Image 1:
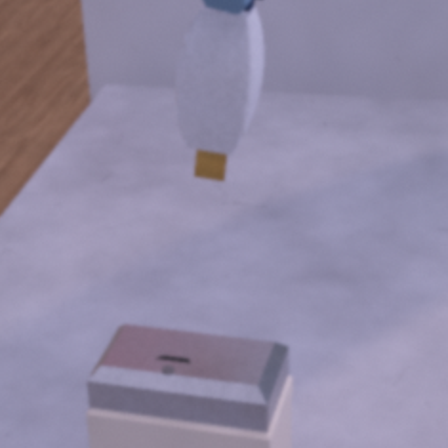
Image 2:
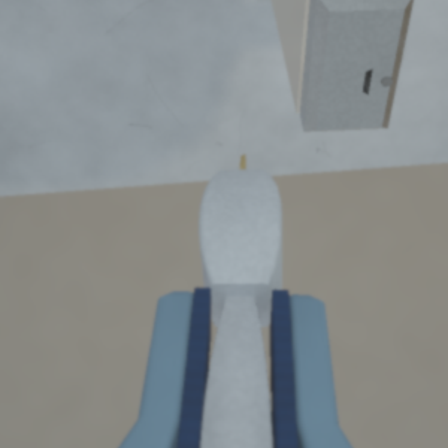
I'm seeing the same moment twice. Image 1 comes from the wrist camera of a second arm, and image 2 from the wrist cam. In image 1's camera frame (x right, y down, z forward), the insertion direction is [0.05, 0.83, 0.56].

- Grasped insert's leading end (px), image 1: x=209, y=178
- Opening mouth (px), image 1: x=174, y=358
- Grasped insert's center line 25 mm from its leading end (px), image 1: x=225, y=26
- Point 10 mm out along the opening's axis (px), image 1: x=171, y=305
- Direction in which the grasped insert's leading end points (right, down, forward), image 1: [-0.09, 0.86, 0.50]
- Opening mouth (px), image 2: x=367, y=81
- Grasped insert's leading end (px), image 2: x=243, y=166
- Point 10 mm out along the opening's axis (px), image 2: x=380, y=117
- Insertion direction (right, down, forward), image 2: [-0.08, -0.67, 0.74]
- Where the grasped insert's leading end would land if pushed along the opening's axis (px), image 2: x=233, y=86
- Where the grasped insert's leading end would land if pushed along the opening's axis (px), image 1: x=213, y=284
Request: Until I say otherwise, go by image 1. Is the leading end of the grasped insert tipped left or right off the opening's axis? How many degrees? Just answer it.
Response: Left, 8°
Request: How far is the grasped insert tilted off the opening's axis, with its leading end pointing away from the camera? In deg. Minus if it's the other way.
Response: -4
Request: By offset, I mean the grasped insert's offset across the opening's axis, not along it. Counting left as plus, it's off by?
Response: -7.0 mm
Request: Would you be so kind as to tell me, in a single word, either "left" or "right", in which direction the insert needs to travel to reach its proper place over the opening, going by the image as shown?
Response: left
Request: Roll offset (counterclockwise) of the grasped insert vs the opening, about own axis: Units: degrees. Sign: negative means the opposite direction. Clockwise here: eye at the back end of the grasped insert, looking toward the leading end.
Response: 3
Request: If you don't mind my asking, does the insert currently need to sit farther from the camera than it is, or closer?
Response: closer
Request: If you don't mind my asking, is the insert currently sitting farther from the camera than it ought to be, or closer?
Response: farther
